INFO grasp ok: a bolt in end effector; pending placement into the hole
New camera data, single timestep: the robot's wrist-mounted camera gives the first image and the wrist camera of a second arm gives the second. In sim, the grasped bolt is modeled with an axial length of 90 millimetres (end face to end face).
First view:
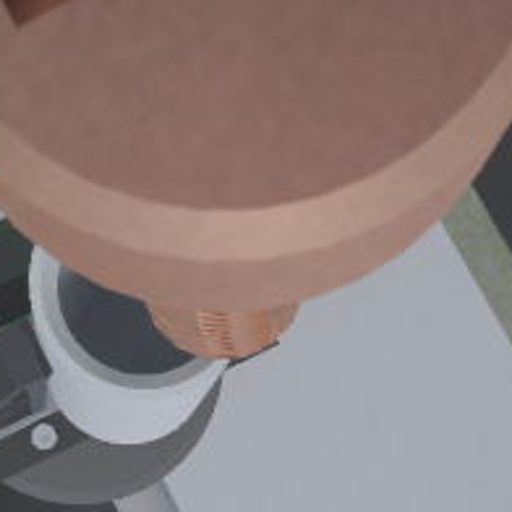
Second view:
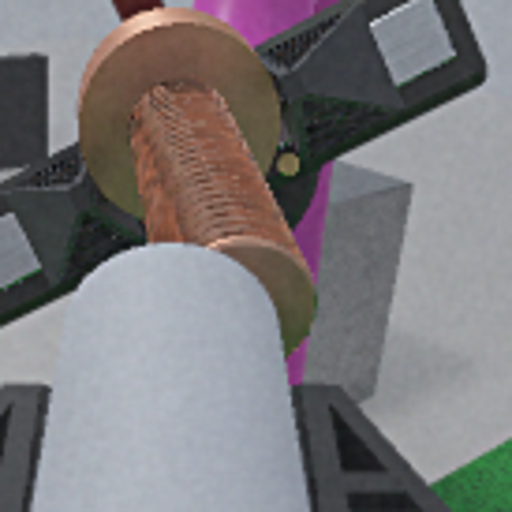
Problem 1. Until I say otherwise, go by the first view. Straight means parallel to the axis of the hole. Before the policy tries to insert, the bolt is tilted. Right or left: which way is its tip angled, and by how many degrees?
Right, 6 degrees

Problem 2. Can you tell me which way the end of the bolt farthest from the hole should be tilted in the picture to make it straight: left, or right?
Right

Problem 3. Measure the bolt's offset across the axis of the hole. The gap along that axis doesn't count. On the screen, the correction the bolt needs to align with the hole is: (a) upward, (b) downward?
(b) downward

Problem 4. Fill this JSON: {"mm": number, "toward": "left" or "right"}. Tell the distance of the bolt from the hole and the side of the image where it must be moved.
{"mm": 9.6, "toward": "left"}

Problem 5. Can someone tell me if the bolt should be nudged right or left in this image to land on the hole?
It should be nudged left.

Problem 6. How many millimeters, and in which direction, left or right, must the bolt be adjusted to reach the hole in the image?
9.6 mm, left
